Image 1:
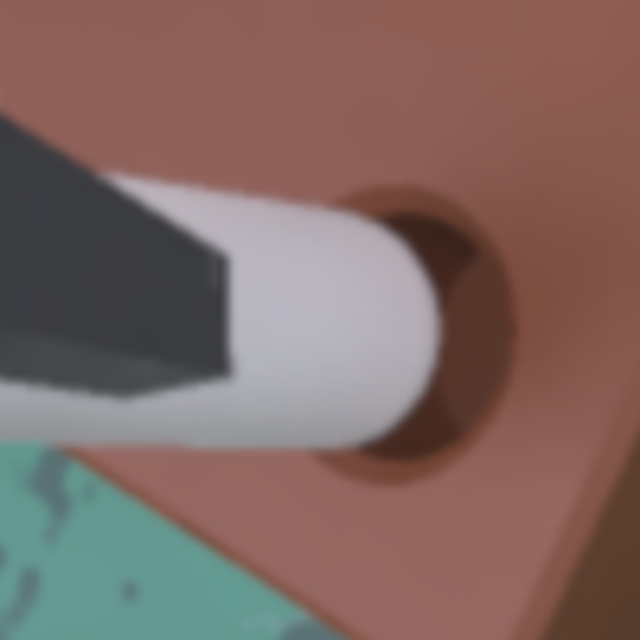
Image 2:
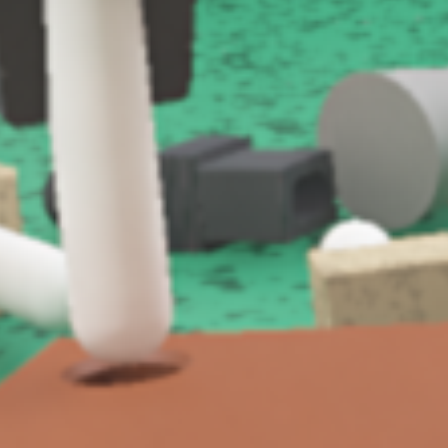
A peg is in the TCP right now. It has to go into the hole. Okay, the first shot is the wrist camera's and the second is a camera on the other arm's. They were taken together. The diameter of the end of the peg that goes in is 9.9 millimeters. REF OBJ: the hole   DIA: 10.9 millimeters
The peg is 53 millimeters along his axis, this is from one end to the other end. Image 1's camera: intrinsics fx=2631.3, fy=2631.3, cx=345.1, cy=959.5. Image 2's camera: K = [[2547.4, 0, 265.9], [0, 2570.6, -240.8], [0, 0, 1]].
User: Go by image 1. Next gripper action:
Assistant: It's lined up and straight, so guide it straight in.
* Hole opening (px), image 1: (388, 337)
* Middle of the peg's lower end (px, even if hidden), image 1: (382, 336)
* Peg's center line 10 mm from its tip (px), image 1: (252, 324)
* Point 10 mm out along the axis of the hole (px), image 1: (259, 325)
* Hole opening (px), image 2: (127, 367)
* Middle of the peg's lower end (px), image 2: (126, 362)
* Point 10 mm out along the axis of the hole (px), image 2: (116, 265)
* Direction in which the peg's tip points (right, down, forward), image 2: [0.10, 0.99, 0.02]
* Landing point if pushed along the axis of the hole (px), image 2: (127, 367)
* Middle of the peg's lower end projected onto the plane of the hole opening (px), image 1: (388, 337)
